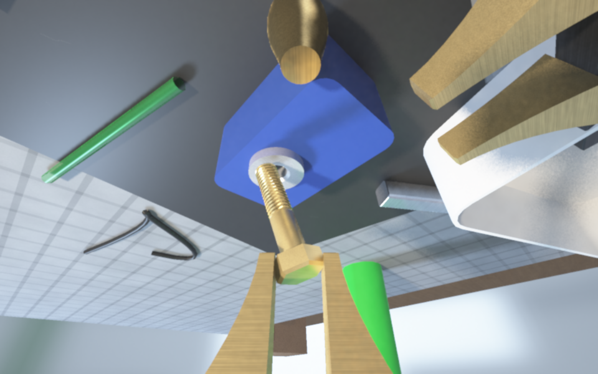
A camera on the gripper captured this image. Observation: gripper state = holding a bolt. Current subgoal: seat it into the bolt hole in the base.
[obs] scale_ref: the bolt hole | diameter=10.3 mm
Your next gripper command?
Tilt the bolt's tail end 16° to the left and 4° away from the viewer, pivoting on its tip. Shift the bolt 5 mm to the right and 8 mm away from the viewer. Then slide it straight in.
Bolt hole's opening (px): [276, 174]
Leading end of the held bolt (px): [265, 170]
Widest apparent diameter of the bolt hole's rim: 21 px
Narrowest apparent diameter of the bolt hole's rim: 13 px
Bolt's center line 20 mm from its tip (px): [278, 205]
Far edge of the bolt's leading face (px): [265, 177]
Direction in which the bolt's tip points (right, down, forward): [-0.32, -0.74, 0.59]
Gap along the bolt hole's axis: 4 mm
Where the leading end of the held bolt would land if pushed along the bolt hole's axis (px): [266, 163]
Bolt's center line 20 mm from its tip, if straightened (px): [264, 208]
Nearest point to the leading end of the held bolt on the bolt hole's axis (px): [276, 181]
